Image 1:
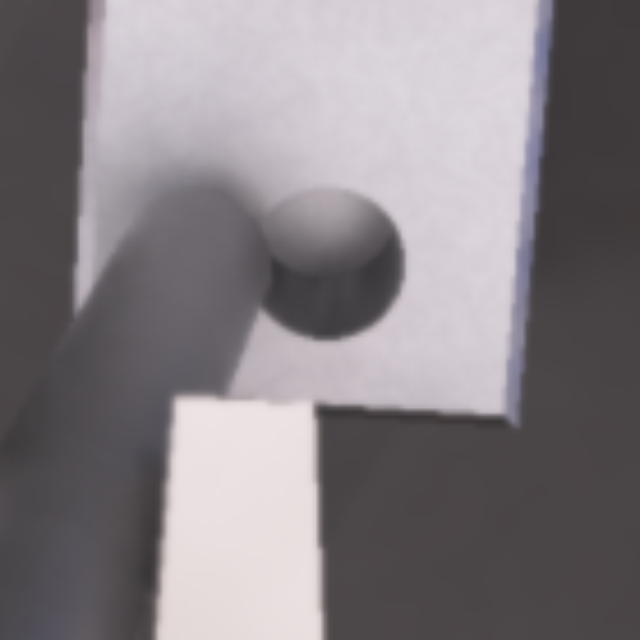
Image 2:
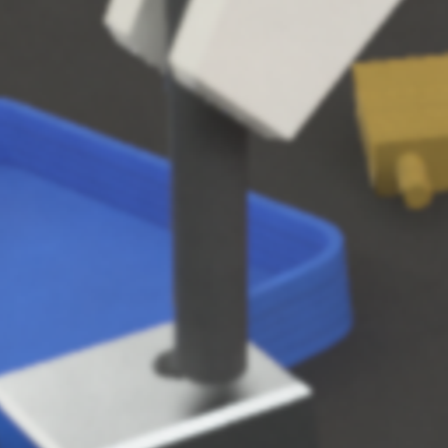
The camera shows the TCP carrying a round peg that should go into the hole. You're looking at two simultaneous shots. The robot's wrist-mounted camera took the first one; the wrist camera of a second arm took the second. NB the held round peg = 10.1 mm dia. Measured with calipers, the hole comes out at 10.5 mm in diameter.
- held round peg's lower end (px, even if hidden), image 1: (197, 260)
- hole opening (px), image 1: (326, 264)
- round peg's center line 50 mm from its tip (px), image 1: (42, 582)
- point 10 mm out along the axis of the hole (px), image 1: (328, 297)
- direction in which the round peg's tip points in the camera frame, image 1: [0.10, -0.31, 0.95]
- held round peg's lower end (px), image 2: (211, 370)
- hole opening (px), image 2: (188, 362)
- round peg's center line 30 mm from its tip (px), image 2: (208, 161)
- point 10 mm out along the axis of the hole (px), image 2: (176, 296)
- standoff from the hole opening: 2.3 mm
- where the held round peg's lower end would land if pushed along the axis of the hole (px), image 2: (213, 385)
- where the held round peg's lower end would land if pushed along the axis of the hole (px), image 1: (198, 253)

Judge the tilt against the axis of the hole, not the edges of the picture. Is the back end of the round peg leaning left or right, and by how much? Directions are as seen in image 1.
Left, 6°

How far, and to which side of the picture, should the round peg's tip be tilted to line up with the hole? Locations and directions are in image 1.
6° to the left

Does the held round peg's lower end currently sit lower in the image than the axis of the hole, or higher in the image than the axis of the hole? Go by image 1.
higher

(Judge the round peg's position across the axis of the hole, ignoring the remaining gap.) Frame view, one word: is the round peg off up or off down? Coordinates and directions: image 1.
up

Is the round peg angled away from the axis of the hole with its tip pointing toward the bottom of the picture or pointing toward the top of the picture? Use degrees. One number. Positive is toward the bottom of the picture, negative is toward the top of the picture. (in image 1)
-6

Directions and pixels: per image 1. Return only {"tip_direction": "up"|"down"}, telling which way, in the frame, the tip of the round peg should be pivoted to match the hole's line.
{"tip_direction": "down"}

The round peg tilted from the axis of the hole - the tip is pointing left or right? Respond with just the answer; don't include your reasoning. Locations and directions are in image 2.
left

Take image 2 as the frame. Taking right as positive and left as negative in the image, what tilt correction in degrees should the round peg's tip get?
8°

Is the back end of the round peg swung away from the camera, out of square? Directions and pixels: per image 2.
No
